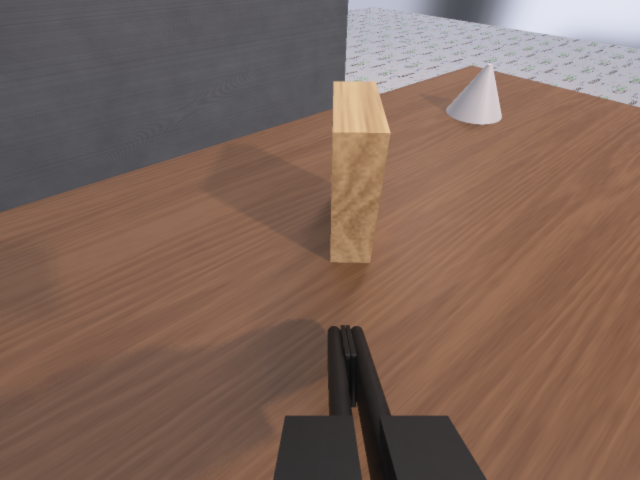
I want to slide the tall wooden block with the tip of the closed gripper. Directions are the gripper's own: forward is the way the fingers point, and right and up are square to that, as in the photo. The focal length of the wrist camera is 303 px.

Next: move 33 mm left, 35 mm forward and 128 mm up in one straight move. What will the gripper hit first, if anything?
Nothing
